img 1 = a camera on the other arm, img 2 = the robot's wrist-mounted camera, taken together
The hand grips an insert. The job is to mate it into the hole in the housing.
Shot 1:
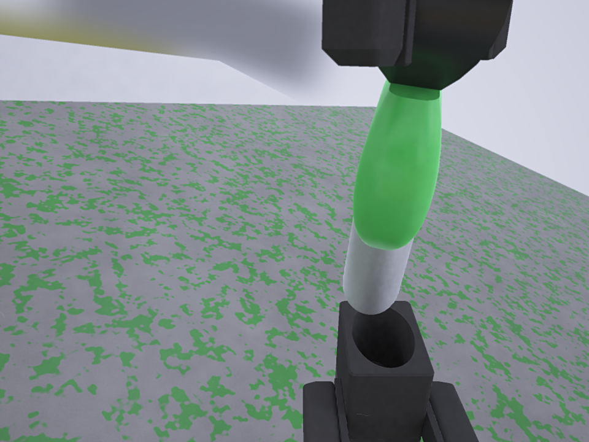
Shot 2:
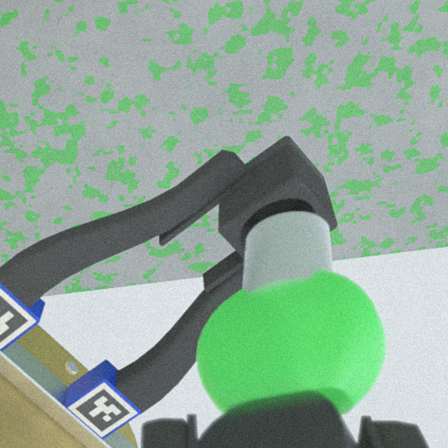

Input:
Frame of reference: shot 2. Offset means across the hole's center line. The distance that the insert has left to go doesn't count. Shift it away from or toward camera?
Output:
Away
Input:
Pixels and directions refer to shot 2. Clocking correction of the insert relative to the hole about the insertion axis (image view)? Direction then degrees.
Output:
CCW 15 deg
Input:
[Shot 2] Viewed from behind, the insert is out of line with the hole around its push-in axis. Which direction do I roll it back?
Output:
Counterclockwise
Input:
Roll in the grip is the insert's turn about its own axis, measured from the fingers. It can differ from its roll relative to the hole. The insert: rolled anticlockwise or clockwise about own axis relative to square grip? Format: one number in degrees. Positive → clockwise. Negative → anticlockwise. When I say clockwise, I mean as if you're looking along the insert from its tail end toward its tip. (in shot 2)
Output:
-28
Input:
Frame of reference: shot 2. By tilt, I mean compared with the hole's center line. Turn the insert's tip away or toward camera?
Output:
away
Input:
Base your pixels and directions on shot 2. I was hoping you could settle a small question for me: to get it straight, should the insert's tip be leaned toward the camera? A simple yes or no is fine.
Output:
No
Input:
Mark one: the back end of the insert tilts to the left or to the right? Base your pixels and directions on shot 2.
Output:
left
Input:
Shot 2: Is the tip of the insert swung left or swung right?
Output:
It's swung right.
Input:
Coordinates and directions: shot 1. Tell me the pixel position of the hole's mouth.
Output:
(382, 333)
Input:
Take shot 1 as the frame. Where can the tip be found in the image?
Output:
(370, 284)
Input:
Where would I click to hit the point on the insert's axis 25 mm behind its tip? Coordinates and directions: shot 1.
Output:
(391, 188)
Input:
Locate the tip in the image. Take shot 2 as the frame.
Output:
(286, 234)
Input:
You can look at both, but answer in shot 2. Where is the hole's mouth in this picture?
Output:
(277, 228)
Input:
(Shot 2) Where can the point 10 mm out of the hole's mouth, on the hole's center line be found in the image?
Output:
(279, 250)
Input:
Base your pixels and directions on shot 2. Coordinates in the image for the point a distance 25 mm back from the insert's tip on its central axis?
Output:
(287, 315)
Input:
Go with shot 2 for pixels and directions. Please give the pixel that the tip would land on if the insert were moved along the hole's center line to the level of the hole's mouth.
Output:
(283, 211)
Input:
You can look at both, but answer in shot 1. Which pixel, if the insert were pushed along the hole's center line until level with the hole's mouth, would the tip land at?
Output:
(366, 321)
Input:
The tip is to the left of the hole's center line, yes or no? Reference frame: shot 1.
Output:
yes
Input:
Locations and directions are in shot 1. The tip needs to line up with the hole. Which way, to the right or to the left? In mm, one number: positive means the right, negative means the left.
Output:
+3.8
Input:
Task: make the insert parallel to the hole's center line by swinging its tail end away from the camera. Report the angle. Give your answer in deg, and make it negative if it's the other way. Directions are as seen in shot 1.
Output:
+7
